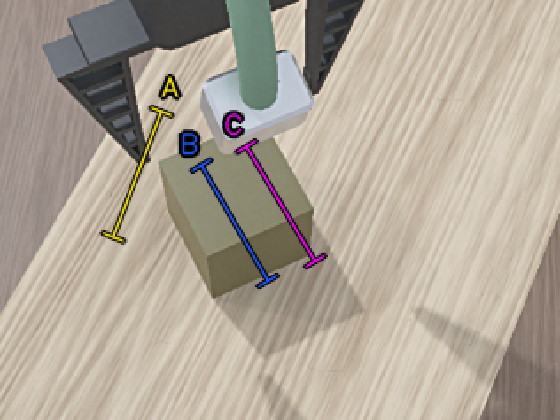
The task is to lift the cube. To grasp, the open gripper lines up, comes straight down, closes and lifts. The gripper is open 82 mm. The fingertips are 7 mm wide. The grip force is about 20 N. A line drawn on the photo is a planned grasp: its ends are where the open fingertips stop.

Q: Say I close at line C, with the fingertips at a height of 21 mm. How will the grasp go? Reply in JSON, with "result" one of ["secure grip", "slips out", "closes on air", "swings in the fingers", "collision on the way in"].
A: {"result": "secure grip"}
